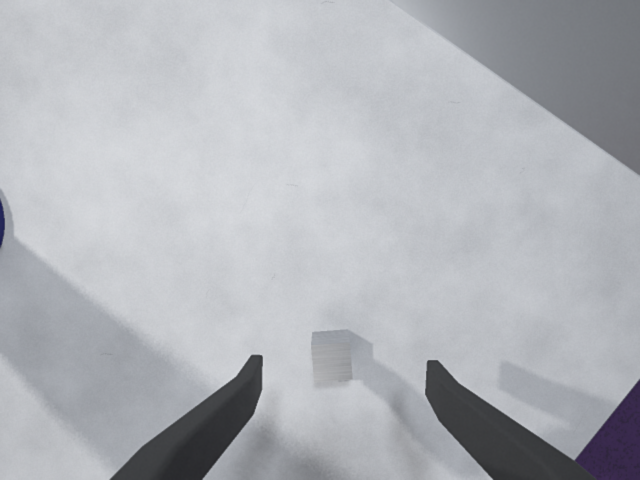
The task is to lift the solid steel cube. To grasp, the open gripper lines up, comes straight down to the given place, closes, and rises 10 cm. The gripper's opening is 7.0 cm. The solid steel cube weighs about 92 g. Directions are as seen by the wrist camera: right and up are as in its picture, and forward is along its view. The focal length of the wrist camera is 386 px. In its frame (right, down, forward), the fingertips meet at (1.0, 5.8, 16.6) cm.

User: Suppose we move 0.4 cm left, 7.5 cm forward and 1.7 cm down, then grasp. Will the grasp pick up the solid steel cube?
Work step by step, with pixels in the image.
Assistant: Open fingertips: (274, 359) and (386, 362)
Their height above the table: 0.9 cm
Way in: clear.
The fingers overlap it by 1.4 cm from their tips.
Width at the pads: 2.3 cm
Once gripped, the pads press on it head-on.
Weight: about 92 g
Center of mass: (331, 354), 0.7 cm horizontally from the middle of where it's gripped
The pads can hold that.
Answer: Yes.

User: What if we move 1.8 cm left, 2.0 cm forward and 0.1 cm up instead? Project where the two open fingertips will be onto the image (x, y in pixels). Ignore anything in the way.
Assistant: (232, 355) and (377, 360)

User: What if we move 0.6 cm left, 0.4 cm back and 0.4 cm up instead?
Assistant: (247, 366) and (414, 371)

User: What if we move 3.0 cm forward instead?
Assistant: (271, 352) and (409, 356)

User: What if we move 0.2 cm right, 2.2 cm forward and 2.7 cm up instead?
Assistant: (272, 302) and (416, 306)

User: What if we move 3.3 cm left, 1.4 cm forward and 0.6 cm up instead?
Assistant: (197, 348) and (347, 353)

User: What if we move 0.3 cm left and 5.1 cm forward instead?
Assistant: (271, 341) and (395, 345)

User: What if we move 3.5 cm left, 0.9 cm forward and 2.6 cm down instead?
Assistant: (187, 422) and (342, 427)

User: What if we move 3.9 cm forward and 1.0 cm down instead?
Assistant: (273, 365) and (405, 369)
